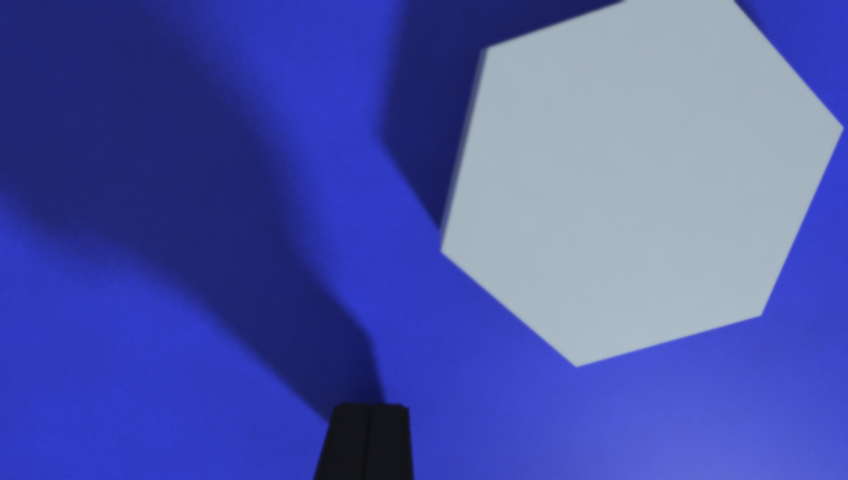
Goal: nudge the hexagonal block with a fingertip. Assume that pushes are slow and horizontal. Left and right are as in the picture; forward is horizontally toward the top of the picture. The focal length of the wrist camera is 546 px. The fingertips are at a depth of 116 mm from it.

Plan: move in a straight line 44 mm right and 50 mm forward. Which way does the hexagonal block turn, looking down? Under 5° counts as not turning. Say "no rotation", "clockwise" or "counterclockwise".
no rotation

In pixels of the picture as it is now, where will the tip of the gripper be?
(600, 204)

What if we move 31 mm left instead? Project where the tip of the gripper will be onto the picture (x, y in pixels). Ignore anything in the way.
(229, 431)

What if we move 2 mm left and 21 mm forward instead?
(360, 343)

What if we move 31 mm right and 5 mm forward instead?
(518, 414)
